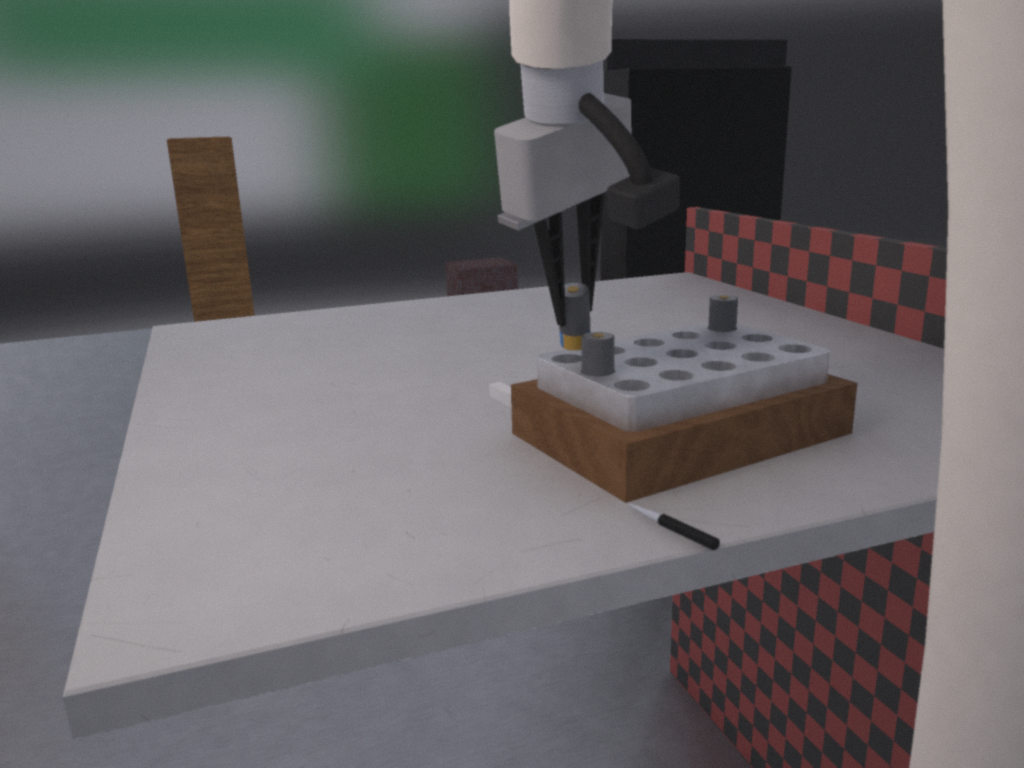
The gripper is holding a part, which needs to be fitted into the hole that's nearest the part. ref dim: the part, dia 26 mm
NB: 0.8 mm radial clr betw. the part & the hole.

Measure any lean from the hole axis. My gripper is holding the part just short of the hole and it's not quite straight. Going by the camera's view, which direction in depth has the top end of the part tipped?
Toward the camera
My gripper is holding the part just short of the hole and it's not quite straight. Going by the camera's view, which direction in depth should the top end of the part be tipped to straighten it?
Away from the camera
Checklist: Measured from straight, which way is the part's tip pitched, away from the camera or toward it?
The tip is pitched 17° away from the camera.
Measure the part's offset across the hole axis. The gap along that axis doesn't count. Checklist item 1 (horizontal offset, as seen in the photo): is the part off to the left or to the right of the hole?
Right
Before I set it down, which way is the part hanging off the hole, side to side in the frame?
Right
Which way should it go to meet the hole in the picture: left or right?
Left
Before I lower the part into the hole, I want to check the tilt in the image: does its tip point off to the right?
Yes
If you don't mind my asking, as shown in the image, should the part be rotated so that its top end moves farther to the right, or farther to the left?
Its top end should move 2° farther to the right.
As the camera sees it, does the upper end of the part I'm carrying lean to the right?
No
